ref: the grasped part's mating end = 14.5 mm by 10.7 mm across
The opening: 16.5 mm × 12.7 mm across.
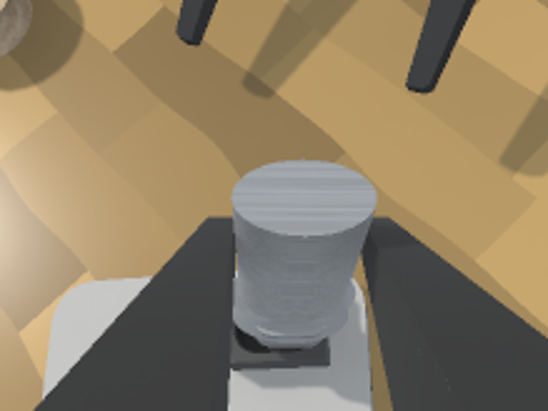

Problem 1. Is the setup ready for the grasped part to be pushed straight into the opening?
No. Tilt the grasped part's back end 11° left, pivoting on its lower end. Shift the grasped part 3 mm left and 1 mm toward the top of the picture. Then push it straight in.
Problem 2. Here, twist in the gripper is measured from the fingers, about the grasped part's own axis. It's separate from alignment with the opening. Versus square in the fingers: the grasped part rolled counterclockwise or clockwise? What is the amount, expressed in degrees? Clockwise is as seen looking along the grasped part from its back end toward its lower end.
0°
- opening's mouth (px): (274, 319)
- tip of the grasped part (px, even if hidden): (289, 322)
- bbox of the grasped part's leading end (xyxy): [255, 298, 322, 346]
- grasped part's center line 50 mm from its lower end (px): (300, 227)
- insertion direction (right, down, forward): [0.20, 0.43, 0.88]
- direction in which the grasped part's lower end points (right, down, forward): [0.00, 0.45, 0.89]
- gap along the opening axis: 2 mm
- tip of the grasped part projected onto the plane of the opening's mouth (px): (290, 324)
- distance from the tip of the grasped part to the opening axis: 4 mm
